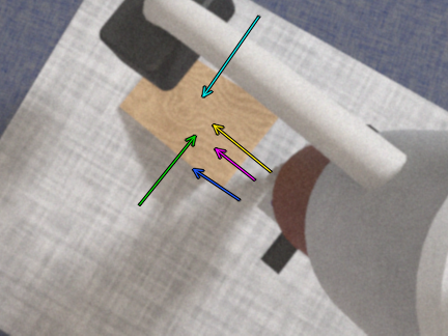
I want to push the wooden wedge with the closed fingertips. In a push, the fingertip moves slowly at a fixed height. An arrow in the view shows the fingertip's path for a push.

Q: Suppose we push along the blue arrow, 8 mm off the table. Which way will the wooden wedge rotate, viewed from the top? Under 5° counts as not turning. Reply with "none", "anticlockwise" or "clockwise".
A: clockwise
